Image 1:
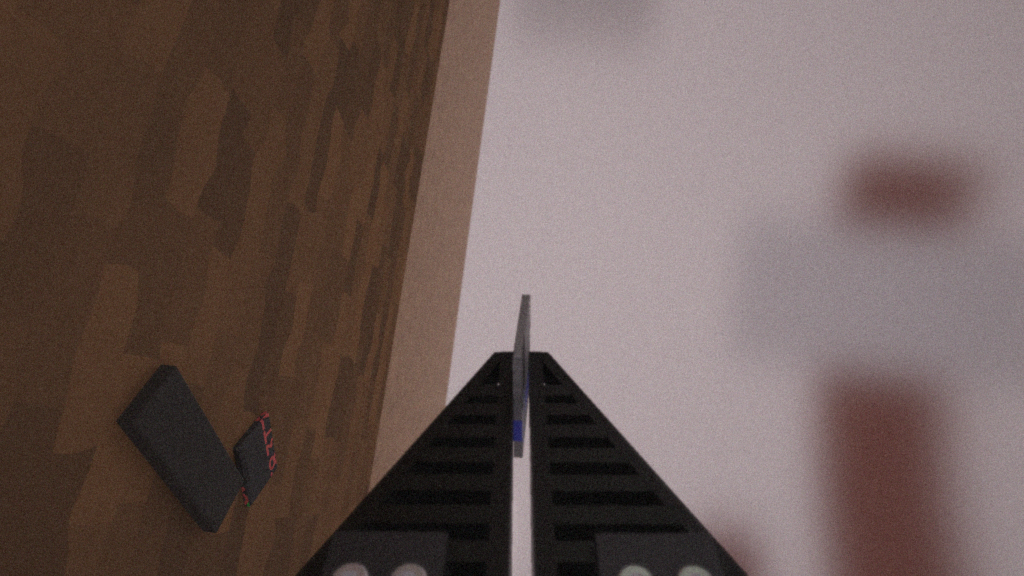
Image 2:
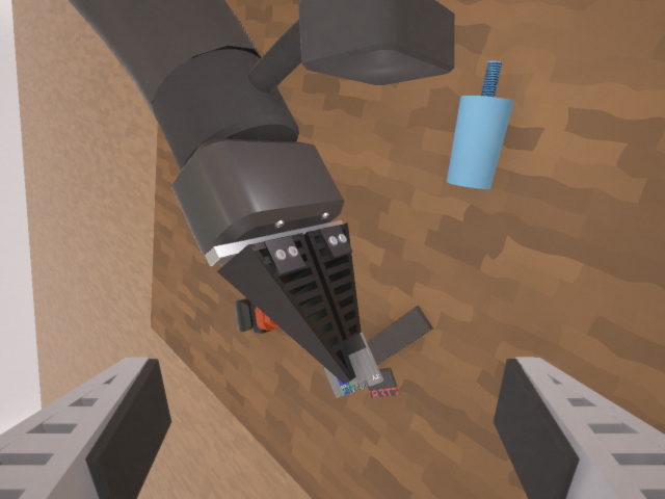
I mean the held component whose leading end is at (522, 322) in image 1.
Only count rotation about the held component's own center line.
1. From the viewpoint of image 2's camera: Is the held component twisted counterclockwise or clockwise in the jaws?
Clockwise
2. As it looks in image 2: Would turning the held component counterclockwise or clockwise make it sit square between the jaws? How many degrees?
Counterclockwise, 5°
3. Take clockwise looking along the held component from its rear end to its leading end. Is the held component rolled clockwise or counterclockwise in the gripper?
Counterclockwise
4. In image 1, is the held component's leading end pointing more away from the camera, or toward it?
Toward
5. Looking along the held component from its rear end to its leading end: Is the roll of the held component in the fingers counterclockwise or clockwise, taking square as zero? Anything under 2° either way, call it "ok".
Counterclockwise
